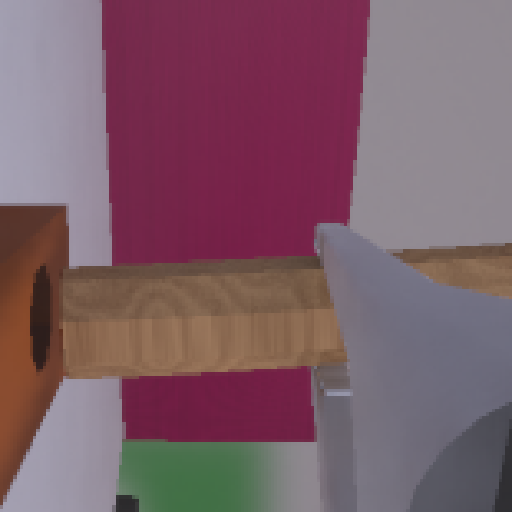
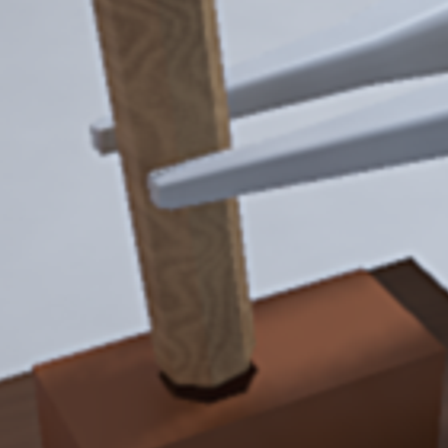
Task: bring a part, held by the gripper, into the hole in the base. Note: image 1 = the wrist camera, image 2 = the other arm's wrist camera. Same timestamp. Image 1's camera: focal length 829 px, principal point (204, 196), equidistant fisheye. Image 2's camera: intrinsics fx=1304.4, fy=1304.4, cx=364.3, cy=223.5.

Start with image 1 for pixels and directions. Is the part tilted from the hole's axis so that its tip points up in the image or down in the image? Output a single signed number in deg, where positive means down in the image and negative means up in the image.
+4

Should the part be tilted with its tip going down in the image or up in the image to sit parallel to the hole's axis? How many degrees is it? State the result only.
Up, 4°

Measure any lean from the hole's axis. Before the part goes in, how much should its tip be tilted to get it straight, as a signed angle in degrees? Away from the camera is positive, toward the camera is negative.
+5°

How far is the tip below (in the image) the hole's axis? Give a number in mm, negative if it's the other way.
+0.8

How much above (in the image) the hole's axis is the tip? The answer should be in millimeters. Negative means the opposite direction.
-0.8
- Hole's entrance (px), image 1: (41, 318)
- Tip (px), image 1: (64, 323)
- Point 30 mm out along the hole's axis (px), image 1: (205, 322)
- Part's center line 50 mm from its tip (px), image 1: (332, 309)
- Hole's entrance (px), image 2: (208, 372)
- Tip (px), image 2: (206, 353)
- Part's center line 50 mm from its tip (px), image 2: (176, 149)
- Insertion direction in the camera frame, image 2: [-0.03, 0.85, 0.52]
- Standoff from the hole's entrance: 4.3 mm
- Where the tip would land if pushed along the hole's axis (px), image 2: (207, 370)
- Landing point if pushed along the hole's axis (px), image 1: (41, 322)

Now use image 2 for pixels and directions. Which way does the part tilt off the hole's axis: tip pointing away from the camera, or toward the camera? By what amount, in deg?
Away, 5°

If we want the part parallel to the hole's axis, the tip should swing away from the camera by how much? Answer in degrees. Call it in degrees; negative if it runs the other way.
-5
